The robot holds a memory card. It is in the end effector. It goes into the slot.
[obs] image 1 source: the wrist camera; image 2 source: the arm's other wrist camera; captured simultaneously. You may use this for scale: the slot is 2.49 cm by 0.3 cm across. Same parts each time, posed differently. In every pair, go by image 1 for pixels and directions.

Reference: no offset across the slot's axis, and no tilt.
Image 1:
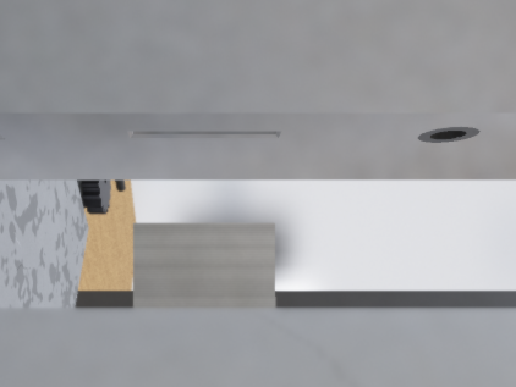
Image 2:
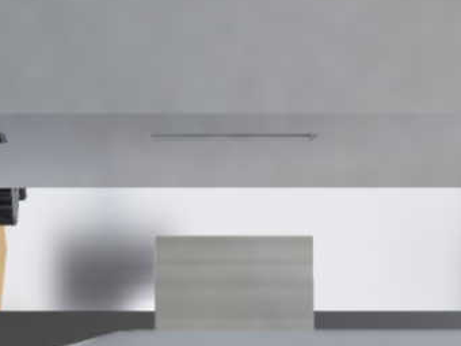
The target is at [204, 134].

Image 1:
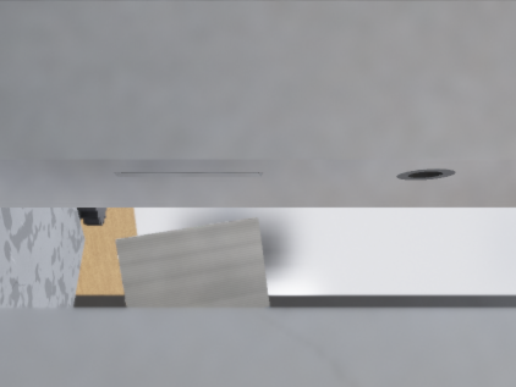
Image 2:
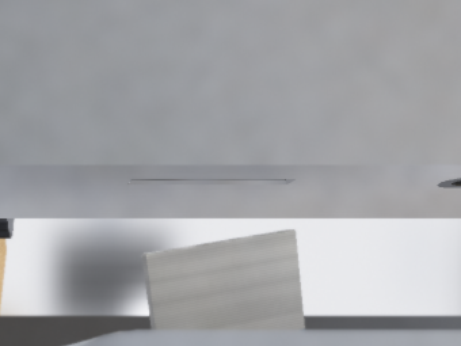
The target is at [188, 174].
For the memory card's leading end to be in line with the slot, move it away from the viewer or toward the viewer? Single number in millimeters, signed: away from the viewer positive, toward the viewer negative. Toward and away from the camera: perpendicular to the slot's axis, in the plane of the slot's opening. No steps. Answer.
6.3
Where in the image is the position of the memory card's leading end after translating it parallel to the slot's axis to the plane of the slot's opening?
[187, 166]

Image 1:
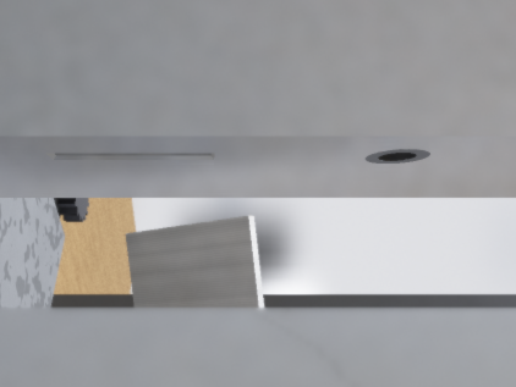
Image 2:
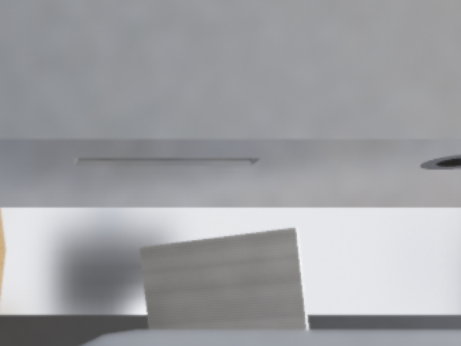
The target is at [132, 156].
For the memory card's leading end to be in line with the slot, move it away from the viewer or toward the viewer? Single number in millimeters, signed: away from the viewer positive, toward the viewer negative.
-5.5
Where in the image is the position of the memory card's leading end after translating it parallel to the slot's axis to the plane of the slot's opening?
[186, 165]

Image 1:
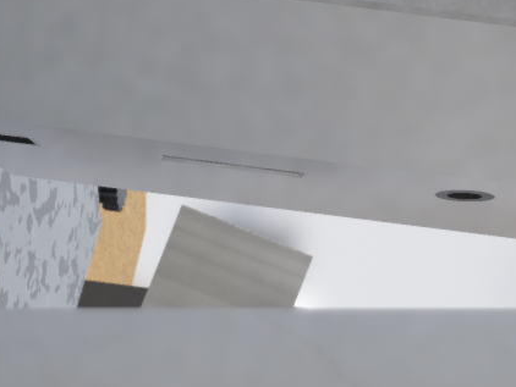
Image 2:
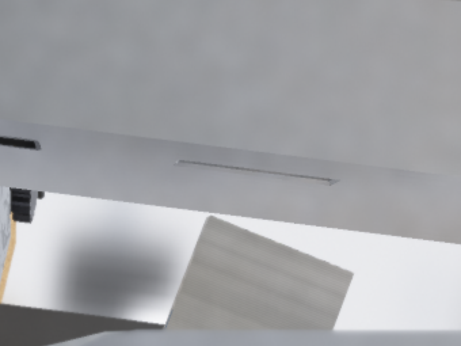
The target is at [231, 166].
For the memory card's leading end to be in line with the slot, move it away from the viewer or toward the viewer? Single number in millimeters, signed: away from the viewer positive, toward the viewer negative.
3.5
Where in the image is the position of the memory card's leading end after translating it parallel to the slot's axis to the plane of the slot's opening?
[255, 164]

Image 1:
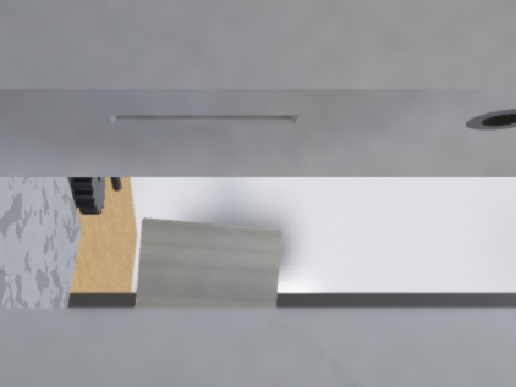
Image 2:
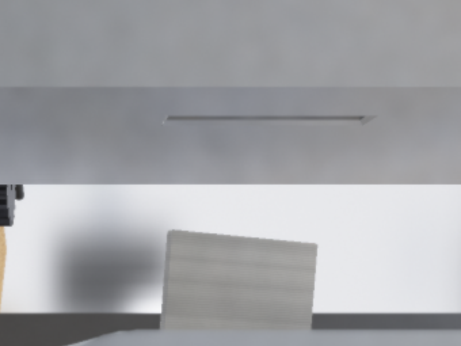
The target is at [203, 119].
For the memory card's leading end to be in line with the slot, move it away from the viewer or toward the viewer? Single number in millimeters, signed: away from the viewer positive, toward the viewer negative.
-16.8
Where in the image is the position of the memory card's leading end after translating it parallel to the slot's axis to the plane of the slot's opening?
[213, 149]

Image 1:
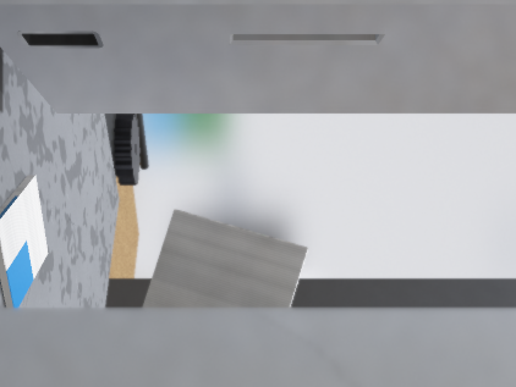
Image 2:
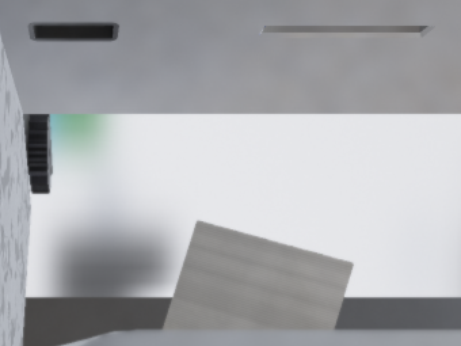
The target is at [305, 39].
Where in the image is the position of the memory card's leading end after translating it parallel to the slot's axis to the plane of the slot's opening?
[239, 41]
